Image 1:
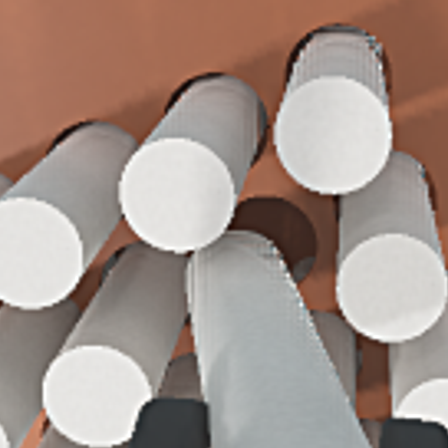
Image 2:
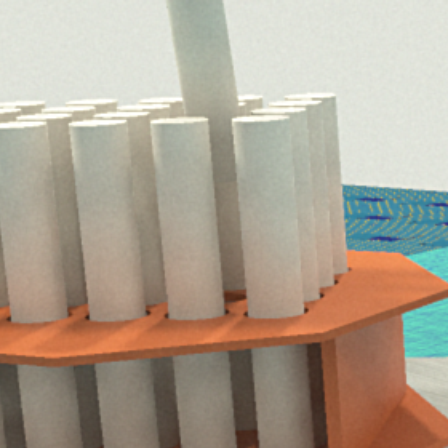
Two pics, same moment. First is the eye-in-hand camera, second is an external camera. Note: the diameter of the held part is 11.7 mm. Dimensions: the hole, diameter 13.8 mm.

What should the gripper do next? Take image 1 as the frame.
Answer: Tilt the held part's tail end 9 degrees left, pivoting on its leading end. Shift the held part 2 mm right and 3 mm down in the image. Then slide it straight in.
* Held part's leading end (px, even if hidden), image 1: [236, 278]
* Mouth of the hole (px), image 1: [266, 246]
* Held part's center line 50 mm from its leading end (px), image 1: [284, 434]
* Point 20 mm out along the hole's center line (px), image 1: [255, 289]
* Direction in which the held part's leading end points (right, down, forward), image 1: [-0.17, -0.34, 0.92]
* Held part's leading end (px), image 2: [222, 176]
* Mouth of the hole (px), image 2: [216, 298]
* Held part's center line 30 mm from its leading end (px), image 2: [200, 36]
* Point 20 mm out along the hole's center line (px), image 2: [208, 207]
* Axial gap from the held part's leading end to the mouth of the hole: 26 mm
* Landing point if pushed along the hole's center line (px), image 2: [233, 298]
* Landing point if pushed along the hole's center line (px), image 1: [252, 222]

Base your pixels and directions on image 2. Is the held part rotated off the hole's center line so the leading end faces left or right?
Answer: Right

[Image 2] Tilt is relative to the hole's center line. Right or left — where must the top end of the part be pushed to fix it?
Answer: It must be pushed to the right.
